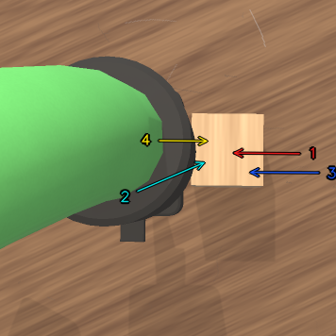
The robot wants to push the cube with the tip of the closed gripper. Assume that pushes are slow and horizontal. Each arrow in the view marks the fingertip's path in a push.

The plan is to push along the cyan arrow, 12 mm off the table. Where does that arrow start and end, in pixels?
From (137, 191) to (203, 162)

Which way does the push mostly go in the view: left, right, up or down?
right

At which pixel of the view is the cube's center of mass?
(227, 152)

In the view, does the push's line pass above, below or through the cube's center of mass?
Through it

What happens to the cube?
It slides along with almost no turn.
